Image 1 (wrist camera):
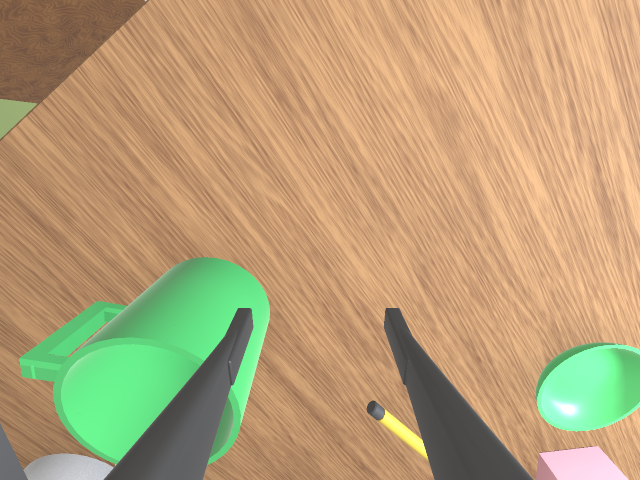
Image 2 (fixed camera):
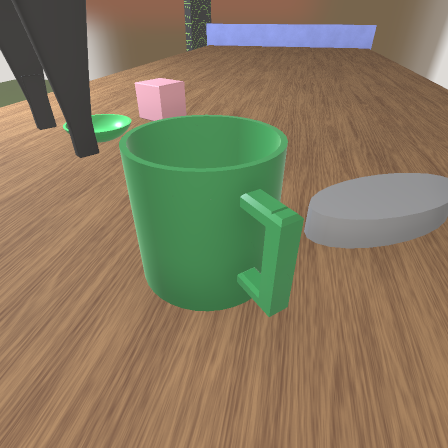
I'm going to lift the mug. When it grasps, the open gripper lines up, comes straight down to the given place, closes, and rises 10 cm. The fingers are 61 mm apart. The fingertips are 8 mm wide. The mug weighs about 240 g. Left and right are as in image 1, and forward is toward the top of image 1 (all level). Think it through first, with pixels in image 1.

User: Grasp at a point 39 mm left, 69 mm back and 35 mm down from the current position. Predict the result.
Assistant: Open fingertips: (214, 376) and (306, 375)
Their height above the table: 42 mm
Way in: clear.
The fingers overlap it by 46 mm from their tips.
Width at the pads: 8 mm
Once gripped, the pads press on it head-on.
Weight: about 240 g
Center of mass: (184, 339), 47 mm horizontally from the middle of where it's gripped
The pads can hold that.
Answer: It's held firmly, and lifts cleanly.
